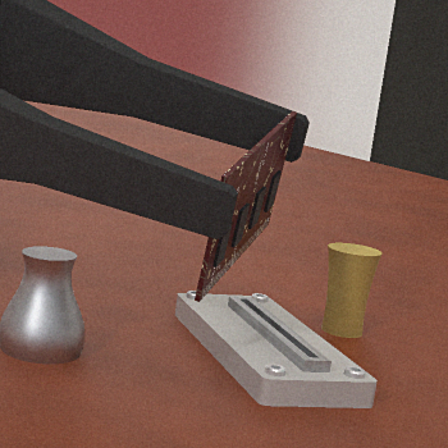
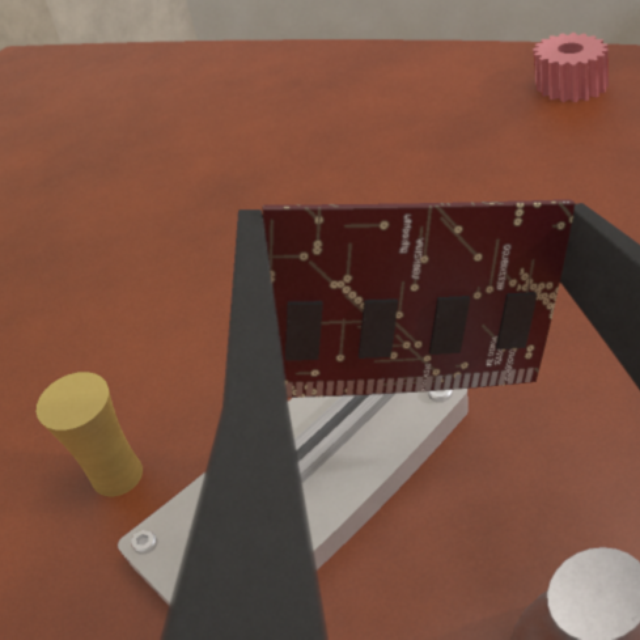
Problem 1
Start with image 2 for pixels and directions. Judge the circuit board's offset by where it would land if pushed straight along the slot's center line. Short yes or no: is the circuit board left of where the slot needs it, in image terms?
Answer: No

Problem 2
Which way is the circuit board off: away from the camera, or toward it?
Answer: toward

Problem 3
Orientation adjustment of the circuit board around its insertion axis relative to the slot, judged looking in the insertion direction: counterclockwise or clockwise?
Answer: counterclockwise

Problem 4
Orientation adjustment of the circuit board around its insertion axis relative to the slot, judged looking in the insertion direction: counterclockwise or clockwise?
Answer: counterclockwise

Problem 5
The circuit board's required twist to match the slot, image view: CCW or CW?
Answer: CCW

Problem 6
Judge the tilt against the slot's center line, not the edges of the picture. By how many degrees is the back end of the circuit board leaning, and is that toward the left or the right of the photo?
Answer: 15°, toward the right.

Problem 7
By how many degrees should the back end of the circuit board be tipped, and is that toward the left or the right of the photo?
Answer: 15°, toward the left.

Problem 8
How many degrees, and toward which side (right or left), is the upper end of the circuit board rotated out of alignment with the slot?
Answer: 15° to the right

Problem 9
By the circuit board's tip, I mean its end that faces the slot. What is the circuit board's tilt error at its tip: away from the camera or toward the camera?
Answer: The tip is off by 10° toward the camera.
